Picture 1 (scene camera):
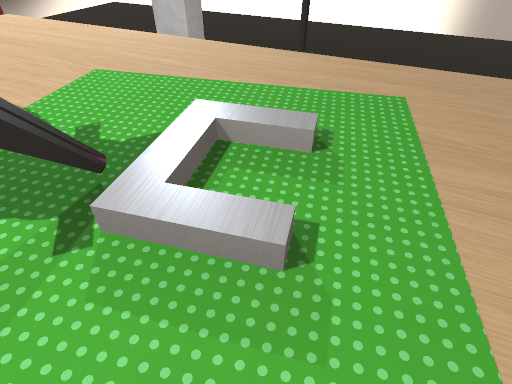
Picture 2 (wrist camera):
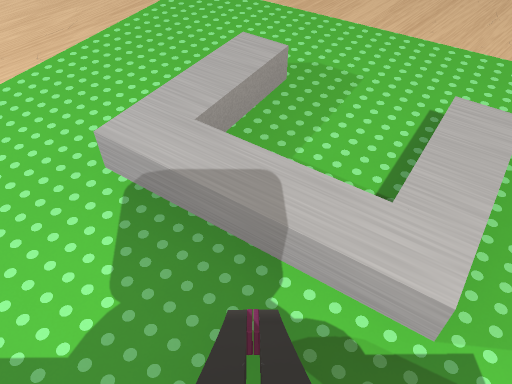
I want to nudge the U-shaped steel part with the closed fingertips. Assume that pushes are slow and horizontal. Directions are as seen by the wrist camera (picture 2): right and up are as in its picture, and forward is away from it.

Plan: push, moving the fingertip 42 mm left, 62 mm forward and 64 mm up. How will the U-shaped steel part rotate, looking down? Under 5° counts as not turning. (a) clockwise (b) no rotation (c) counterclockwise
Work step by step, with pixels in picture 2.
The push goes from (252, 319) to (156, 128).
In picture 2, it goes mostly up.
The center of mass is at (298, 157).
The push's line passes left of the center of mass.
Pushing up, left of the center of mass, turns it clockwise.
Answer: a
